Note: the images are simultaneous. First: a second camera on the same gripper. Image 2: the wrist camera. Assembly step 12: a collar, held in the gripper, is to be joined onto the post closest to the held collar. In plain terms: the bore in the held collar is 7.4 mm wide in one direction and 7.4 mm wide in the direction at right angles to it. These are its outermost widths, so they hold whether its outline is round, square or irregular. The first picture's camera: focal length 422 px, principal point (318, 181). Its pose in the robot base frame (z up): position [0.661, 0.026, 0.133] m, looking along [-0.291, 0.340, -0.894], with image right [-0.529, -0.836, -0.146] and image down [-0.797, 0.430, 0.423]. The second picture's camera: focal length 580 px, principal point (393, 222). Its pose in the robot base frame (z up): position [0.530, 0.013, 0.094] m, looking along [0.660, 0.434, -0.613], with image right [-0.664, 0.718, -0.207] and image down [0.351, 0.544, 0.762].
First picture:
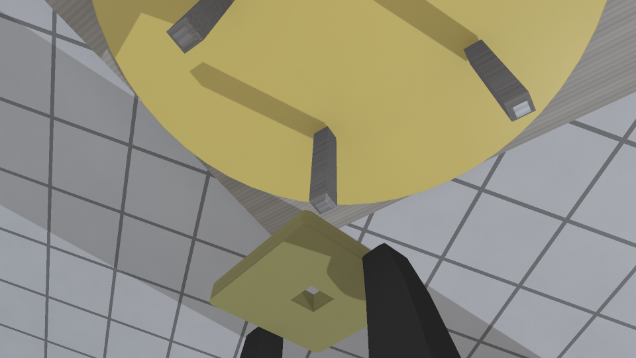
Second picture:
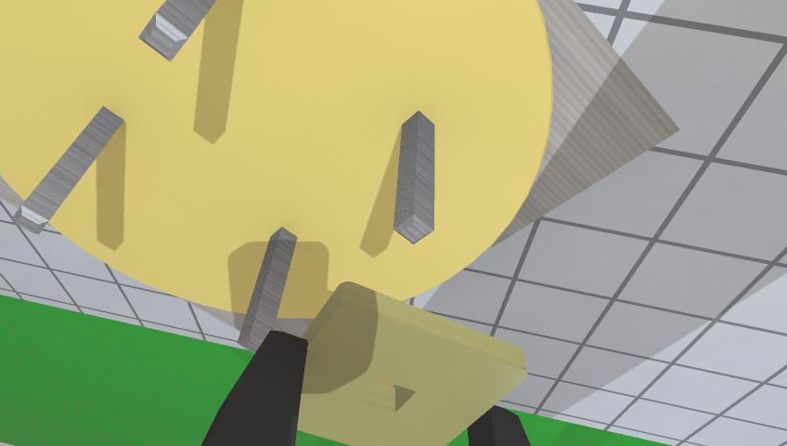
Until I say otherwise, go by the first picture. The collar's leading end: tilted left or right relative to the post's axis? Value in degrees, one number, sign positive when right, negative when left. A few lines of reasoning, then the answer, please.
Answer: Leading end at (312, 281)
10 mm back along its center line: (312, 317)
If it were straight, that would be at (310, 315)
The difference has a component of 1.2 px right
At about 4.34 px/mm, that's 1.2 / 4.34 = 0.3 mm
Its back end leans asin(0.3 / 10) = 2° that way, so its leading end points left
So: -2
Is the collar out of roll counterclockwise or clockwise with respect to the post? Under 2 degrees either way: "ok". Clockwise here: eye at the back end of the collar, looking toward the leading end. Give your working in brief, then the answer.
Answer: Across its leading end, its midline runs from (254, 249) to (363, 310)
Matched to the post, that would run from (268, 240) to (349, 316)
So it's rolled about 14° counterclockwise
So: counterclockwise
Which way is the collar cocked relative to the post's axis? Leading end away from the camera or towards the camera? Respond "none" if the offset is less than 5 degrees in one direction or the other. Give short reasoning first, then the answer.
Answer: Leading end at (312, 281)
10 mm back along its center line: (312, 317)
If it were straight, that would be at (310, 315)
The difference has a component of 1.7 px away from the camera
At about 2.7 px/mm, that's 1.7 / 2.7 = 0.6 mm
Its back end leans asin(0.6 / 10) = 3° that way, so its leading end points towards the camera
So: none
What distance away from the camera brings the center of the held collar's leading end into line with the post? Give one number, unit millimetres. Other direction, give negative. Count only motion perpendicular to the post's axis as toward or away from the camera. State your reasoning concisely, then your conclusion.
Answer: The first picture: leading end at (312, 281), post at (323, 206)
The second picture: leading end at (387, 372), post at (413, 234)
Let g be the gap along the axis, d the offset away from the first picture's camera, and s the offset to the right in the first picture
s ≈ -2.1 mm
In the first picture it looks 18.7 mm out along the axis: 0.63 g + 0.77 d + 0.01 s = 18.7
In the second picture it looks -3.6 mm across the axis (right is positive): 0.98 d - 0.2 s = -3.6
Solving: g = 34.7 mm, d = -4.1 mm
So: 4.1
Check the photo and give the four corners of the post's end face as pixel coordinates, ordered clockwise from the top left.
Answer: (314, 205), (324, 200), (331, 208), (321, 212)
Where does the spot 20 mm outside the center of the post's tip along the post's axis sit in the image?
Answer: (321, 251)
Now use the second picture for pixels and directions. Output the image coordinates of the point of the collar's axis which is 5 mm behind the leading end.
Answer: (387, 395)
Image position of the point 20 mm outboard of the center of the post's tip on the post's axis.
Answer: (410, 302)
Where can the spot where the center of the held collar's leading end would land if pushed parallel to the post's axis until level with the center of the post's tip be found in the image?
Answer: (397, 242)
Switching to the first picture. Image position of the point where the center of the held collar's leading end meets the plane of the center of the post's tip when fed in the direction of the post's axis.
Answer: (316, 196)
